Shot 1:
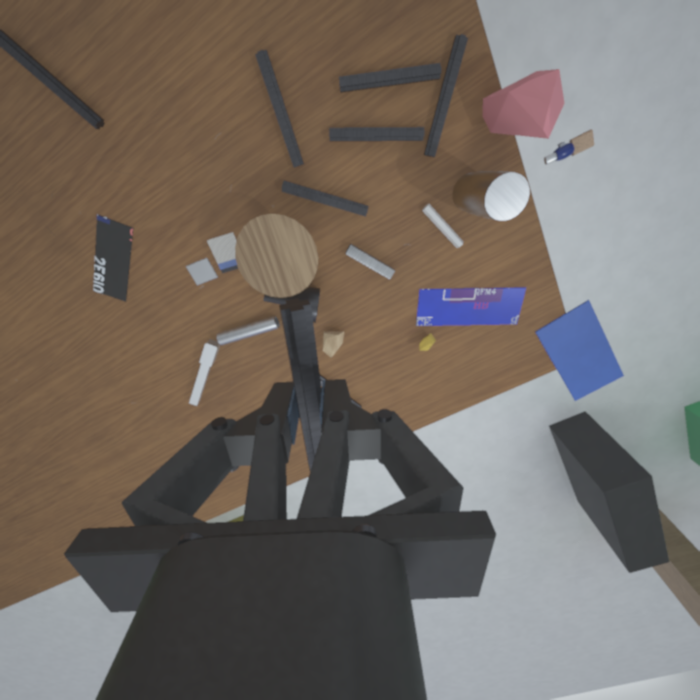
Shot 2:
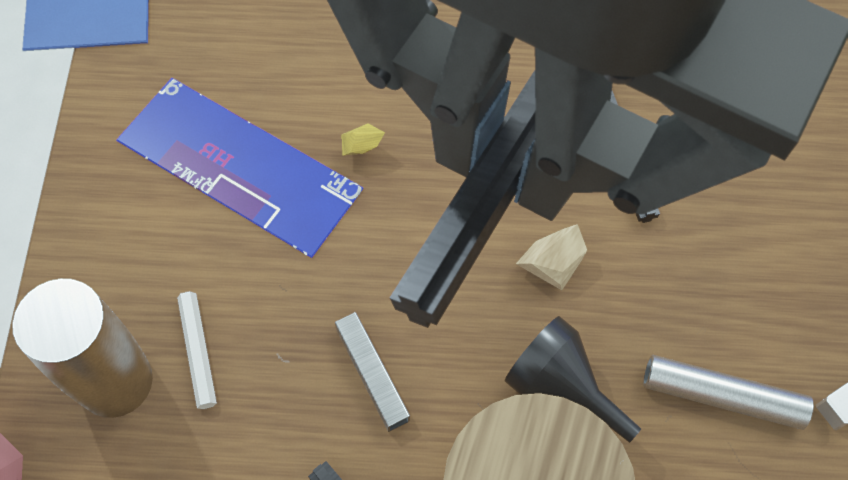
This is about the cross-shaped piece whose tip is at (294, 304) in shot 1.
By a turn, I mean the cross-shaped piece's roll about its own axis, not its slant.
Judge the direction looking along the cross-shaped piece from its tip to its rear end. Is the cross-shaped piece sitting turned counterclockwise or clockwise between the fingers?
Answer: counterclockwise
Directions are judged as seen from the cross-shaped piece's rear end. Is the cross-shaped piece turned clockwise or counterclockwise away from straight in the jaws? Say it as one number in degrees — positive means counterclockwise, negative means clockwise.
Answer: -19
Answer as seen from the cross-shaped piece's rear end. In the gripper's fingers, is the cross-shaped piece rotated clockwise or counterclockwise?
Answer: clockwise
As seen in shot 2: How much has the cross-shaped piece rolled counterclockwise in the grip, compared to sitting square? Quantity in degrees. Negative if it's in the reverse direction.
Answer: 19
